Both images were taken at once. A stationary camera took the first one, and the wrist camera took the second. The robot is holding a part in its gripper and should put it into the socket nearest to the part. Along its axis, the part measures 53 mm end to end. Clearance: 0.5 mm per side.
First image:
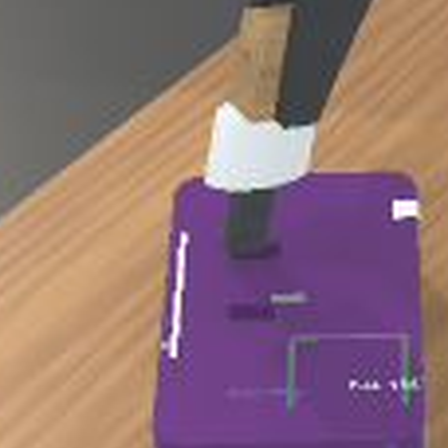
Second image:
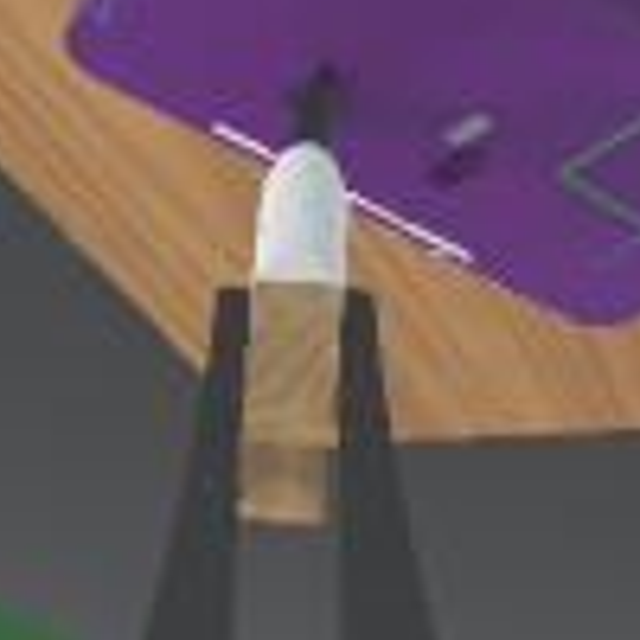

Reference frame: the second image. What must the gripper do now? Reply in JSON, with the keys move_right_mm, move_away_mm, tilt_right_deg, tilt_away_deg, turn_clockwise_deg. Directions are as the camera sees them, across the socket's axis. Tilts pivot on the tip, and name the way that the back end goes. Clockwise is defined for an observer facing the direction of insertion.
{"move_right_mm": 0.6, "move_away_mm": -2.5, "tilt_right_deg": -4, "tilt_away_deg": 11, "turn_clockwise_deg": 33}
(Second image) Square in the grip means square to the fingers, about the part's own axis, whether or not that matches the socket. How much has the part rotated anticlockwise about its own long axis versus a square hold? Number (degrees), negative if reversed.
0
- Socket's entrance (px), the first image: [255, 250]
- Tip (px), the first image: [242, 246]
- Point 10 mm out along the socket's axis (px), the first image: [253, 208]
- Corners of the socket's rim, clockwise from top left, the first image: [231, 243], [280, 242], [279, 256], [230, 258]
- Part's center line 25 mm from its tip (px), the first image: [262, 140]
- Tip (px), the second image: [312, 114]
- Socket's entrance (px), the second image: [320, 93]
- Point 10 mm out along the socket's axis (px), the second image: [308, 163]
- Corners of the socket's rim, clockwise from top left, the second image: [280, 102], [325, 63], [362, 84], [316, 122]
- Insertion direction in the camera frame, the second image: [0.16, -0.90, 0.40]
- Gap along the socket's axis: 1 mm
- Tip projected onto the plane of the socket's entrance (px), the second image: [313, 105]
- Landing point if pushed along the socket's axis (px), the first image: [243, 252]
